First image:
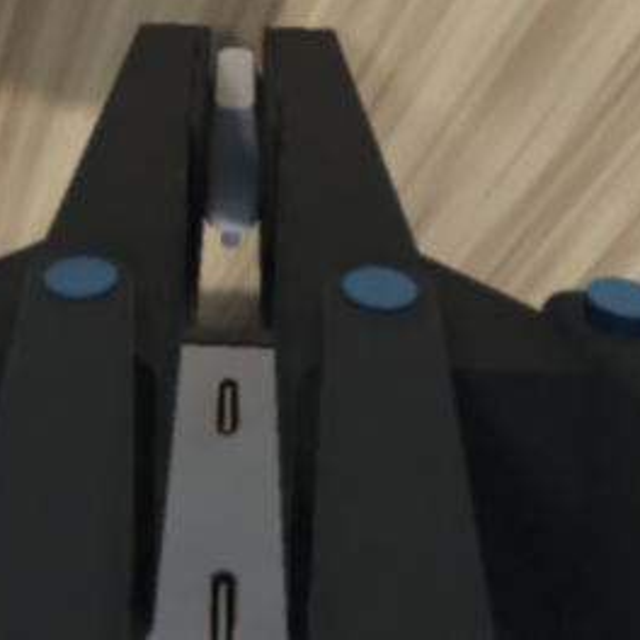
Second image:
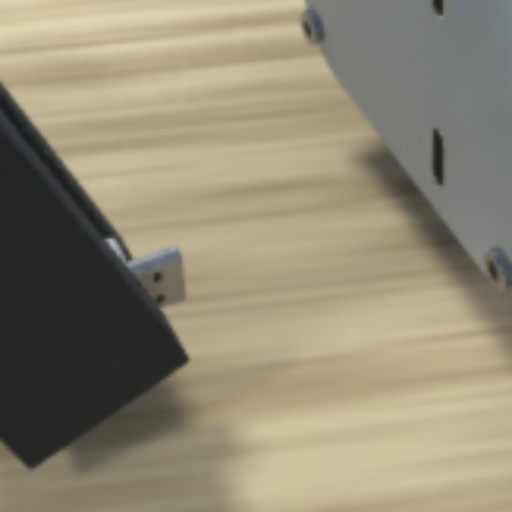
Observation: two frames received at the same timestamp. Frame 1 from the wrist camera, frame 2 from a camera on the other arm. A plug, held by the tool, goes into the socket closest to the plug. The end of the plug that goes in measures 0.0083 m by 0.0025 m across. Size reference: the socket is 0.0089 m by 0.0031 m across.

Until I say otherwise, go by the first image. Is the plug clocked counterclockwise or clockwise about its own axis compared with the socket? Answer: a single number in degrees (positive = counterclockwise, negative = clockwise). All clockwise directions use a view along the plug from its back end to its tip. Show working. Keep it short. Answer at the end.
Across its tip, its midline runs from (221, 223) to (241, 224)
Matched to the socket, that would run from (221, 223) to (241, 224)
So it's rolled about 0°
=> 0

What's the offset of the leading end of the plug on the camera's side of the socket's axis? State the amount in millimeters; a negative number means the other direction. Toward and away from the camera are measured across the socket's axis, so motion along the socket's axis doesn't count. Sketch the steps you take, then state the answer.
The first image: tip at (231, 223), socket at (227, 405)
The second image: tip at (181, 272), socket at (438, 157)
Let g be the gap along the axis, d the offset away from the first image's camera, and s the offset to the right in the first image
s ≈ -0.2 mm
In the first image it looks 21.5 mm out along the axis: 0.52 g + 0.86 d = 21.5
In the second image it looks 33.8 mm out along the axis: 0.94 g + 0.24 d + 0.25 s = 33.8
Solving: g = 35.0 mm, d = 3.8 mm
=> -3.8

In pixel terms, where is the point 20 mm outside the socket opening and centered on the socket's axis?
(230, 322)

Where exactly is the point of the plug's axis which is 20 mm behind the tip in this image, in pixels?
(234, 109)

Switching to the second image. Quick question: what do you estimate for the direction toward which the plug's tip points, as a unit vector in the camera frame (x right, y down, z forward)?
[0.88, -0.27, 0.39]

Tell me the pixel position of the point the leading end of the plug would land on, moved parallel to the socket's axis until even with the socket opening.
(439, 182)

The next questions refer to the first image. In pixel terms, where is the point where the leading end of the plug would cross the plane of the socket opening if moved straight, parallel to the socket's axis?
(226, 380)
